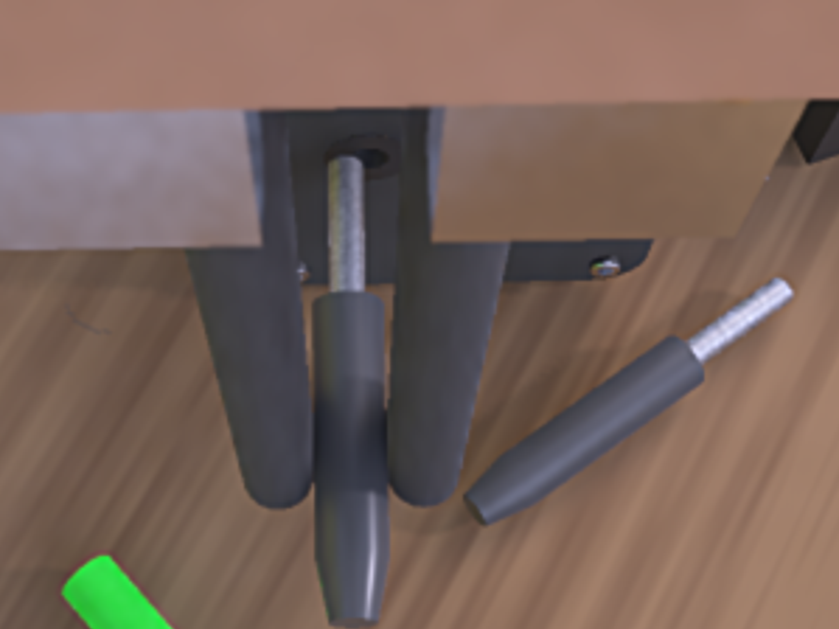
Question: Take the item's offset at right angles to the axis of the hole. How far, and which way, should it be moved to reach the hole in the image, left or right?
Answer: 2.7 mm right
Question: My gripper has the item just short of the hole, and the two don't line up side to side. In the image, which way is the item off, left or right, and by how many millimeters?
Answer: Left, 2.7 mm
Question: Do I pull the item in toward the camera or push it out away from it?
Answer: Push it out away from the camera, 1.7 mm.
